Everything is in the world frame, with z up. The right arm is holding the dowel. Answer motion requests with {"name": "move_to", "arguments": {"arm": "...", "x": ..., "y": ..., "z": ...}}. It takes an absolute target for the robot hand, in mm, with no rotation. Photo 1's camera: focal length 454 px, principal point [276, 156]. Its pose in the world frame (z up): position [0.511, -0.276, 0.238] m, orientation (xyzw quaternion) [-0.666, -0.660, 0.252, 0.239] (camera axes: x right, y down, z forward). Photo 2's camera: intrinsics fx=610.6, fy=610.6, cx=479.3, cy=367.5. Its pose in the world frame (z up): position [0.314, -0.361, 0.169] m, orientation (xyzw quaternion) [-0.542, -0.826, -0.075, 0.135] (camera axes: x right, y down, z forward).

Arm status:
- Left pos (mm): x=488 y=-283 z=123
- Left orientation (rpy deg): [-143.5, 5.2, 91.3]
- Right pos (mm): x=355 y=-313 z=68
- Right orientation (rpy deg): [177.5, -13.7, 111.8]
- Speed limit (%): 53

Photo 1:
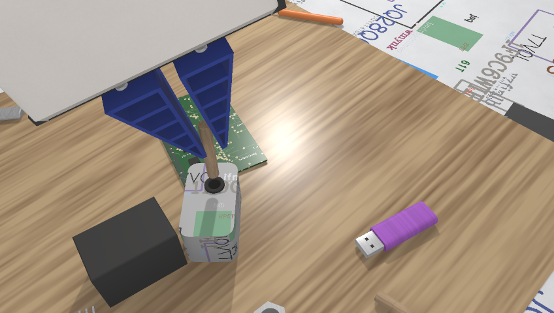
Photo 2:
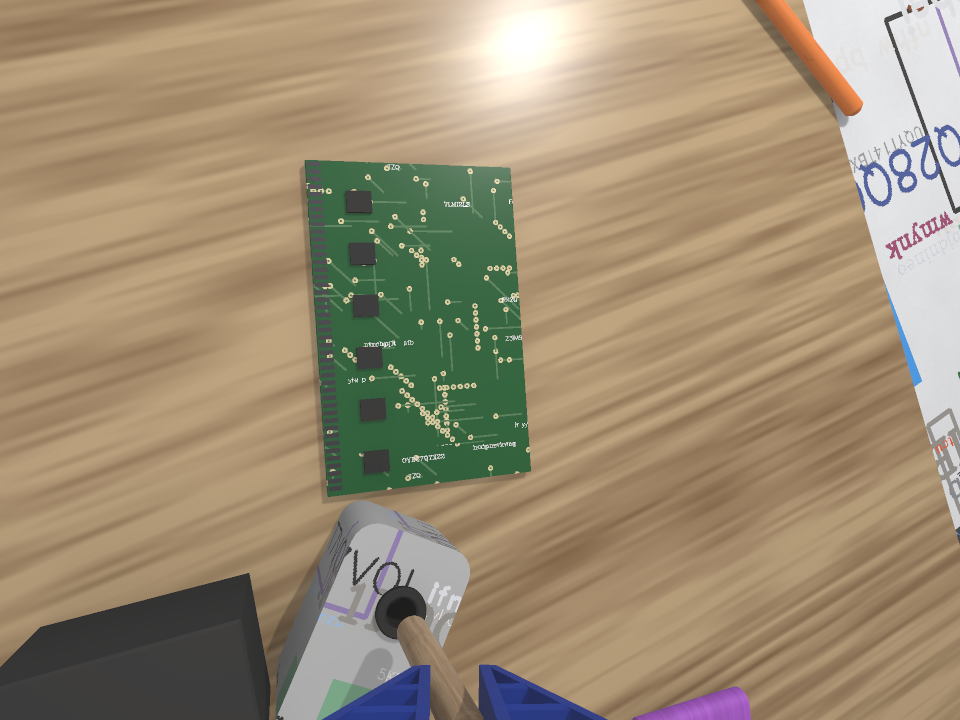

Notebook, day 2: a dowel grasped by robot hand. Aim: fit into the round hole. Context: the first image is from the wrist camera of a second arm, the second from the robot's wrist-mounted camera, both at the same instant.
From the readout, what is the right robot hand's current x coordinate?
355 mm

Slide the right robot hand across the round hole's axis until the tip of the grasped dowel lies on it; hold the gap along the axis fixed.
{"name": "move_to", "arguments": {"arm": "right", "x": 355, "y": -314, "z": 68}}
